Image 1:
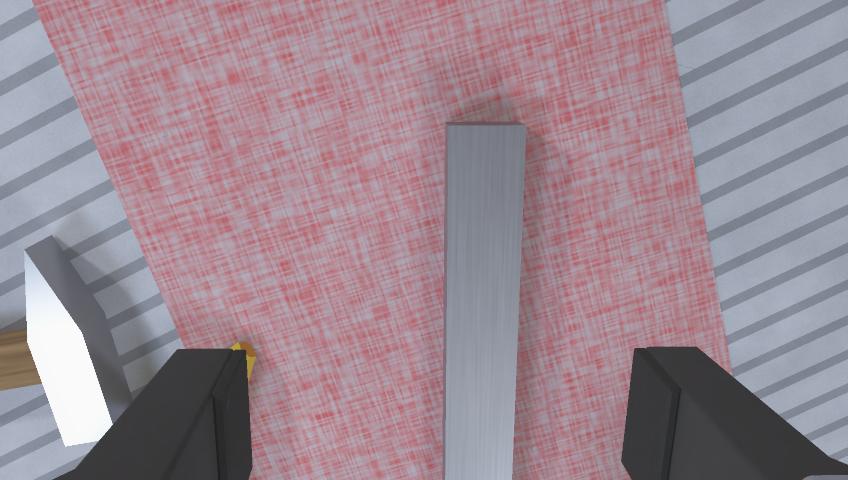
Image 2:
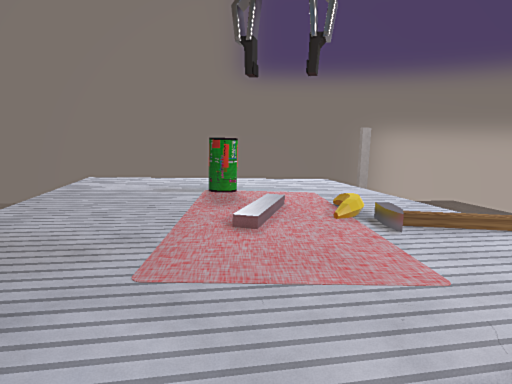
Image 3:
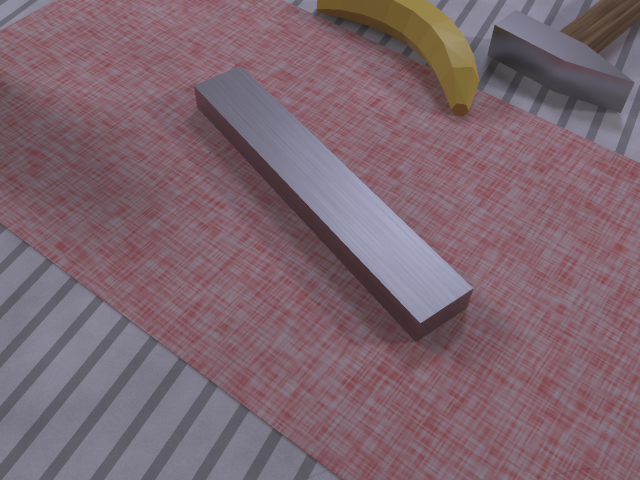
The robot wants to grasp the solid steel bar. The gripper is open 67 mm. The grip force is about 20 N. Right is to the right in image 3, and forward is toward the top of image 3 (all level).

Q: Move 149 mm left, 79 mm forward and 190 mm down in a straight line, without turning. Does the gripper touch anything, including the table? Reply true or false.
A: true
